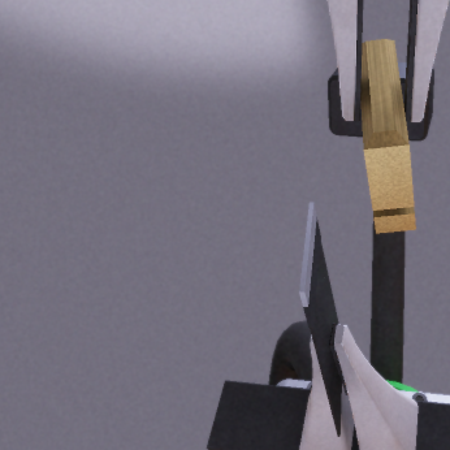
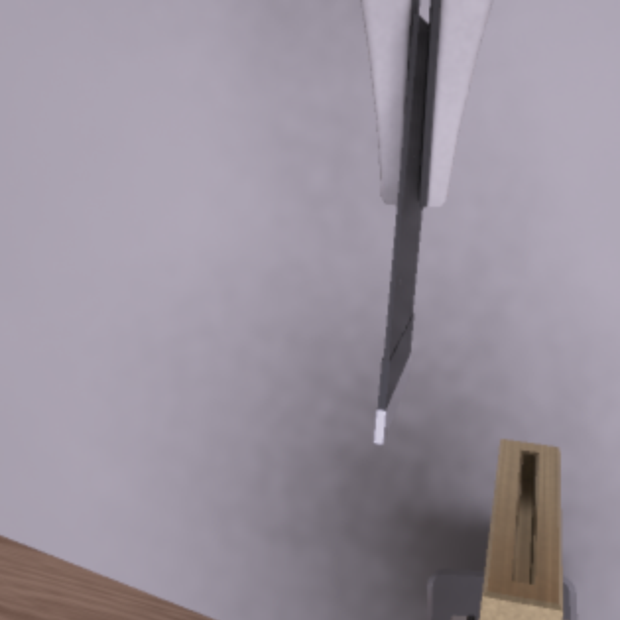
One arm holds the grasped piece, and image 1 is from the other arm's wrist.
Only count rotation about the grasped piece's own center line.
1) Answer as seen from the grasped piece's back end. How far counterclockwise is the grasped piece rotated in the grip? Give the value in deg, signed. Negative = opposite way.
-8
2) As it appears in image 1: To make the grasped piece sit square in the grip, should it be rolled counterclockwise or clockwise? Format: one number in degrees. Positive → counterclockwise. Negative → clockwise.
-8
